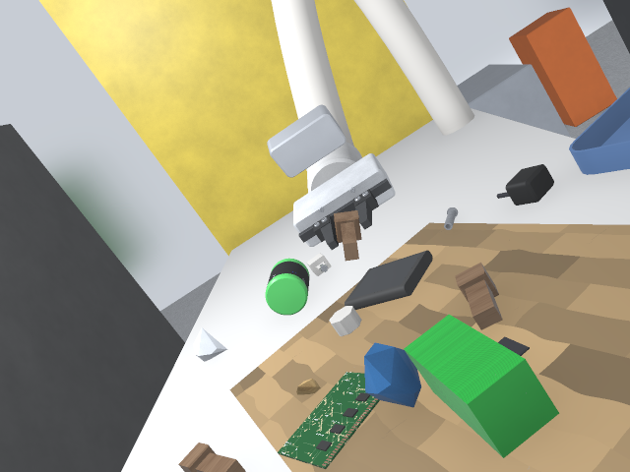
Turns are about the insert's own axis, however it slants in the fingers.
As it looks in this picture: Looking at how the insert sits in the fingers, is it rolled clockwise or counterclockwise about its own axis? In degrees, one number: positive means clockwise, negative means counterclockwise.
25.4
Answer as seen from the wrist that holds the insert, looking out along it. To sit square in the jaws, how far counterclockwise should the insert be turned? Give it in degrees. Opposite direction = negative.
-25.4
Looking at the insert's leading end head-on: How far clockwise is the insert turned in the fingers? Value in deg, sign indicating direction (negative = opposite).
25.4
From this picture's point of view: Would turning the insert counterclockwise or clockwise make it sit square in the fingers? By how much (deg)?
25.4° counterclockwise
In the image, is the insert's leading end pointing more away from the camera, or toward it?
Toward
